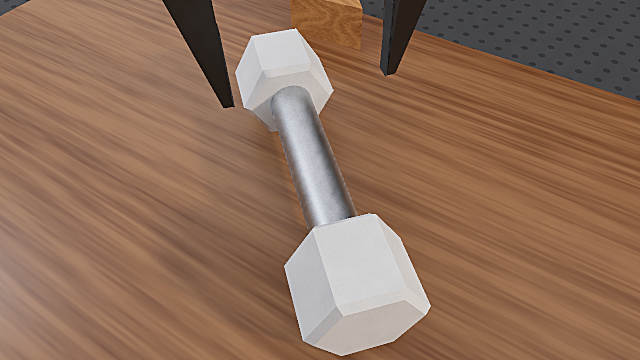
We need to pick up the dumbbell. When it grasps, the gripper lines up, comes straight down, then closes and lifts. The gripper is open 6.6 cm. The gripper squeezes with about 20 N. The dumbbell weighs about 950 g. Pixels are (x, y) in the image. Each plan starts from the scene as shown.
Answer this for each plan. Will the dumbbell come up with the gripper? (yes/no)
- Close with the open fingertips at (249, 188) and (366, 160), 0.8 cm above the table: yes
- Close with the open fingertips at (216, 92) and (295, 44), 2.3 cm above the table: no
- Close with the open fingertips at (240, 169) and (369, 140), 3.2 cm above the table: no
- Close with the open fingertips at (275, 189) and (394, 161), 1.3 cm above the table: yes
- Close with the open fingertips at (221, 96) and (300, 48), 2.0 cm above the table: no
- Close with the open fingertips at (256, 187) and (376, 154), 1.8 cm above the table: yes
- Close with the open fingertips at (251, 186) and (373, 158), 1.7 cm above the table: yes
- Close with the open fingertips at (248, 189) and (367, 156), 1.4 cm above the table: yes
